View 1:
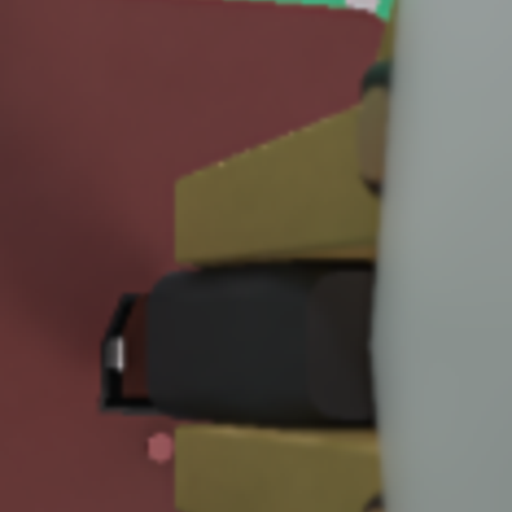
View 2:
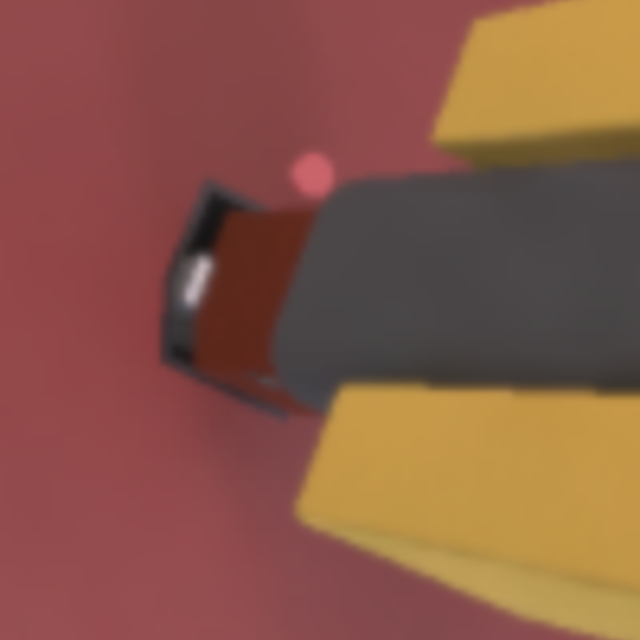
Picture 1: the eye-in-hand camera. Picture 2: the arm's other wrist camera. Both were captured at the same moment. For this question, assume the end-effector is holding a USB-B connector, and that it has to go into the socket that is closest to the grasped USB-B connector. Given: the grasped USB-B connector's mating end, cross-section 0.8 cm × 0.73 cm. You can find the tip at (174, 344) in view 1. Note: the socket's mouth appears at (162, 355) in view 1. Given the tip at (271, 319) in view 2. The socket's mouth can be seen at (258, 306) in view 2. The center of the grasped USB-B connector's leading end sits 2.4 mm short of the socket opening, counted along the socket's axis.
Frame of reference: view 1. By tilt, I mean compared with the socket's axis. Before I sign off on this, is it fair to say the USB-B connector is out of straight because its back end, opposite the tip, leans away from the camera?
No

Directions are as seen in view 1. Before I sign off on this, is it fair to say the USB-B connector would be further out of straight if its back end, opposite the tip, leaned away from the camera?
No

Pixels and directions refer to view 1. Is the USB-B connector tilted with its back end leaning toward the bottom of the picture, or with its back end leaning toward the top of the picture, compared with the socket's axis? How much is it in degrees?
1° up

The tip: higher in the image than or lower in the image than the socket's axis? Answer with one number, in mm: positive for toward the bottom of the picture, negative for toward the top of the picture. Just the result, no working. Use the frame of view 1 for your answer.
-1

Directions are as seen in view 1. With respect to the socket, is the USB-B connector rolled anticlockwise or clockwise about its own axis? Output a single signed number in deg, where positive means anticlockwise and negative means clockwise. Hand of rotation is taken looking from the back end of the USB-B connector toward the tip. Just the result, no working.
+2

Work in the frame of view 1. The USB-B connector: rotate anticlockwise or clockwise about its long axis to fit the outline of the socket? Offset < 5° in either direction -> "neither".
neither
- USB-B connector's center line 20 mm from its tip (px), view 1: (257, 345)
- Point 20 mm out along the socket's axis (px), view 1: (268, 360)
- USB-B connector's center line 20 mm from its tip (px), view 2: (490, 319)
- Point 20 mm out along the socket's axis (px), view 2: (438, 282)
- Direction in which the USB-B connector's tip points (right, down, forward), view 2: [-0.51, 0.00, 0.86]
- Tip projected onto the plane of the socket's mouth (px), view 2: (252, 322)
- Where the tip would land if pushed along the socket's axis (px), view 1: (162, 344)

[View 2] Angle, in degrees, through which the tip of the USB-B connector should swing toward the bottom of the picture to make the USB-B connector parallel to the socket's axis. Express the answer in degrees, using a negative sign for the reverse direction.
+3

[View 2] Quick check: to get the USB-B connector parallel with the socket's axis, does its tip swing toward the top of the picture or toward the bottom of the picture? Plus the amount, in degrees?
3° down

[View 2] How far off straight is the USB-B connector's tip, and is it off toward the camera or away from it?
4°, toward the camera

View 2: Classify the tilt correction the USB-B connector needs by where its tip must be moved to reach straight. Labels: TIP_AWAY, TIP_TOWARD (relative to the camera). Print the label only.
TIP_AWAY
